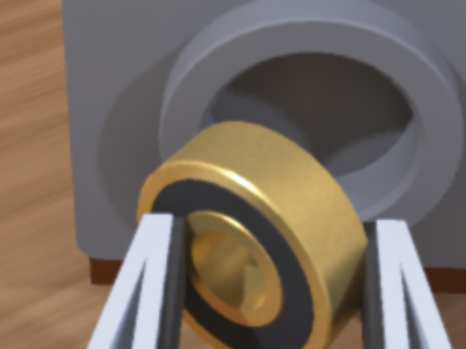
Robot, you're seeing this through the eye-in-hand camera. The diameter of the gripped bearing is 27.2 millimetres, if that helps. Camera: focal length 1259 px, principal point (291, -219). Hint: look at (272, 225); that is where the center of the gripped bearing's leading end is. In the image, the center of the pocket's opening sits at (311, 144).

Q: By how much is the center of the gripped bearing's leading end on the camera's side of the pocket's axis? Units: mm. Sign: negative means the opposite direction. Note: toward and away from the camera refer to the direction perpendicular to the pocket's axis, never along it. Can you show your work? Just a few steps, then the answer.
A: Leading end at (272, 225), pocket at (311, 144)
Gap along the axis ≈ 15.1 mm
Pushed straight in, it lands at (274, 137)
Its miss has a component of 6.9 px closer to the camera
Scale that way ≈ 6.13 px/mm
Offset = 6.9 / 6.13 = 1.1 mm
Final answer: 1.1
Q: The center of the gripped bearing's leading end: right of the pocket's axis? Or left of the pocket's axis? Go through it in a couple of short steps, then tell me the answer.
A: Leading end at (272, 225), pocket at (311, 144)
Gap along the axis ≈ 15.1 mm
Pushed straight in, it lands at (274, 137)
Its miss has a component of 36.5 px left
Scale that way ≈ 7.79 px/mm
Offset = 36.5 / 7.79 = 4.7 mm
Final answer: Left
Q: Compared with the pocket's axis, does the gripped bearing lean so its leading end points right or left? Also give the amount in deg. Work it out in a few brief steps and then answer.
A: Leading end at (272, 225)
10 mm back along its center line: (220, 277)
If it were straight, that would be at (270, 292)
The difference has a component of 50.5 px left
At about 9.04 px/mm, that's 50.5 / 9.04 = 5.6 mm
Its back end leans asin(5.6 / 10) = 34° that way, so its leading end points right
Final answer: Right, 34°
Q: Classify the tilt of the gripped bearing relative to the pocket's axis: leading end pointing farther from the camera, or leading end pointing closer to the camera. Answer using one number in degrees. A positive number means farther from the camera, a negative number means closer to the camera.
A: 2
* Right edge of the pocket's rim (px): (418, 145)
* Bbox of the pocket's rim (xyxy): [205, 58, 417, 225]
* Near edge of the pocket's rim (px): (312, 58)
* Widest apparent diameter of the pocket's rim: 213 px
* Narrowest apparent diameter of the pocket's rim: 167 px
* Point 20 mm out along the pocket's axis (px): (312, 264)
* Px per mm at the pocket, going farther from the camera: 6.1
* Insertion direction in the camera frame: [0.01, -0.42, 0.91]
